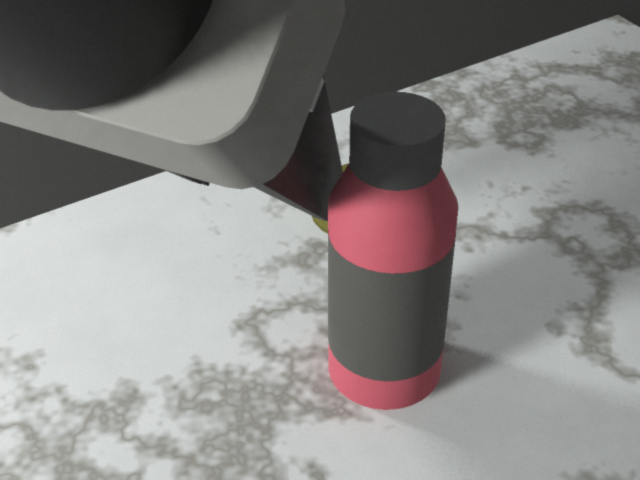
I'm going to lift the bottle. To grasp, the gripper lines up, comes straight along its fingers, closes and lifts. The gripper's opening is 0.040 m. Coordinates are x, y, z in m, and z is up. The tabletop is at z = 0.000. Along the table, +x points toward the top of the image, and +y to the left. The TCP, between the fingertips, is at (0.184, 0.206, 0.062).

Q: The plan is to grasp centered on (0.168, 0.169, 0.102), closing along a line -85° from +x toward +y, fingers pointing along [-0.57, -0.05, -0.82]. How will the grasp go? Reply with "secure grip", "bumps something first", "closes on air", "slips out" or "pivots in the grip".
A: slips out
